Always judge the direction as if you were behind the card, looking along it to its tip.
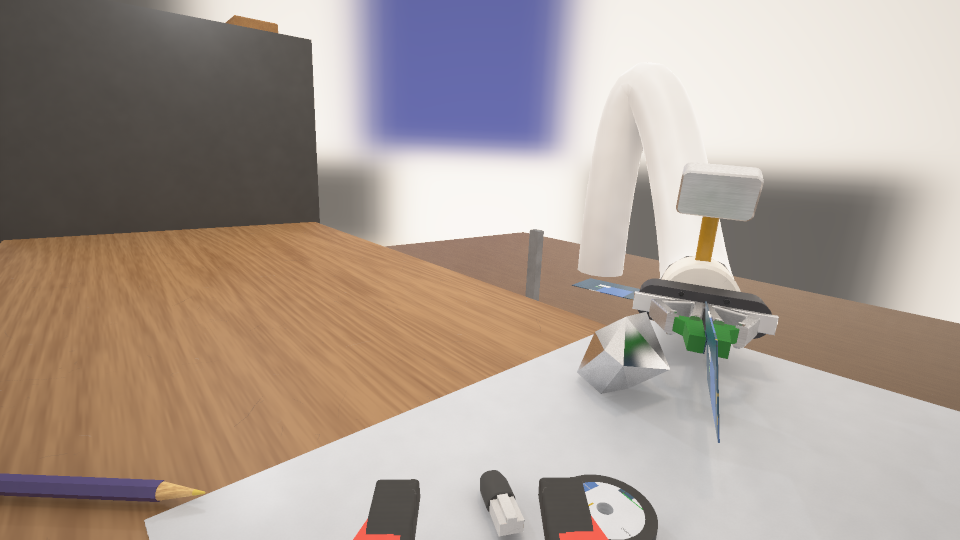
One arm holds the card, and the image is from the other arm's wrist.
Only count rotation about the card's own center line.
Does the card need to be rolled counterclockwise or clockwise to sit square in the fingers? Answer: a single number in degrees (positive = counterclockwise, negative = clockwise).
11.2
